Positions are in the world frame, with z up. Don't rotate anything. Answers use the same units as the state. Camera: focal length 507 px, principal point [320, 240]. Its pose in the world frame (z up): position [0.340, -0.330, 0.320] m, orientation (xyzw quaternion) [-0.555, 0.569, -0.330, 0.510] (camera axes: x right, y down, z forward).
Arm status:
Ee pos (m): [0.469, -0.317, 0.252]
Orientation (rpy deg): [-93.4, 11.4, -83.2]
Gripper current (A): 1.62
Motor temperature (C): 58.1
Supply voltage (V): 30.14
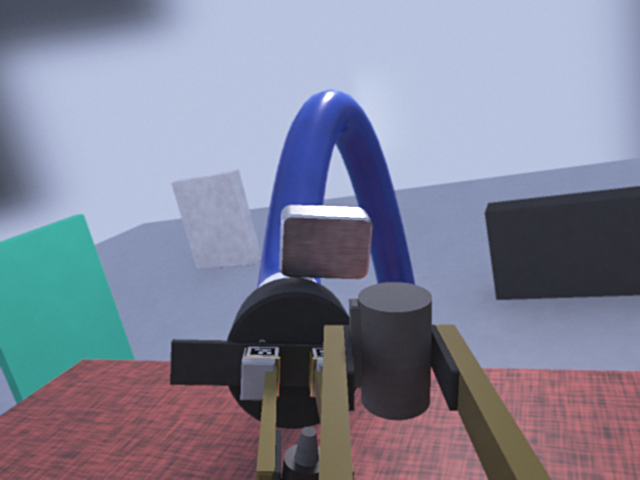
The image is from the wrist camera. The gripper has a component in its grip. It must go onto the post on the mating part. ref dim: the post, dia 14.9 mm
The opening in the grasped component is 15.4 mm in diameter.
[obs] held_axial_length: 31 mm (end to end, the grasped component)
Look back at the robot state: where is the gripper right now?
[0.469, -0.317, 0.252]

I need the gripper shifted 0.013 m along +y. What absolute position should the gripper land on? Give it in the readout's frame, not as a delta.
[0.469, -0.304, 0.252]
